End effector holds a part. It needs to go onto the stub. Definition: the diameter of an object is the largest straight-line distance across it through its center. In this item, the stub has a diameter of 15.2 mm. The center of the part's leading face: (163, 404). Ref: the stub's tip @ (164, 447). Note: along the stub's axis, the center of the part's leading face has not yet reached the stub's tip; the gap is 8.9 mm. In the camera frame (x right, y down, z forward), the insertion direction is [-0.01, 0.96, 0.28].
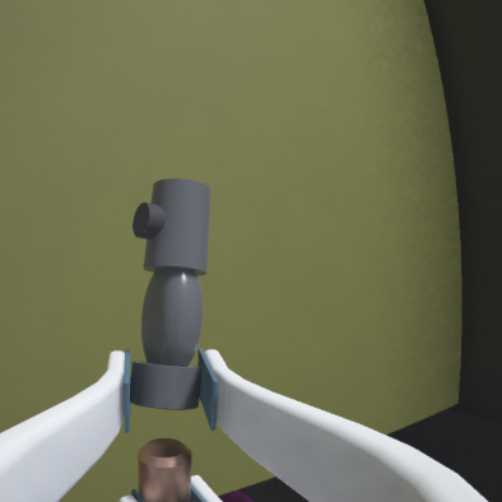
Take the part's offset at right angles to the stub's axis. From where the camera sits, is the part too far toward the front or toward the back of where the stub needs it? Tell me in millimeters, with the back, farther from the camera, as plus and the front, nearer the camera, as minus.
+10 mm
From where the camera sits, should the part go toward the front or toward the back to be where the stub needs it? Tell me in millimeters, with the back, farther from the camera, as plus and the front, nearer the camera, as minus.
-10 mm
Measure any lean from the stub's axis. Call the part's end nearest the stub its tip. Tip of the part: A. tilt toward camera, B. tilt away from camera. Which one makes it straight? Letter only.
B
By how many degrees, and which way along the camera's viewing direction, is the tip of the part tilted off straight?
17.1° toward the camera
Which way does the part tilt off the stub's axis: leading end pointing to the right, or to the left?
Left
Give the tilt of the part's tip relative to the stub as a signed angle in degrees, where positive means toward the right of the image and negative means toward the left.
-4.4°
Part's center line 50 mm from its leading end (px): (178, 233)
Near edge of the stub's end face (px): (164, 457)
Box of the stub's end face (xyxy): [144, 438, 184, 457]
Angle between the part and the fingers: 104.9°
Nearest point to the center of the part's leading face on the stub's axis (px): (165, 419)
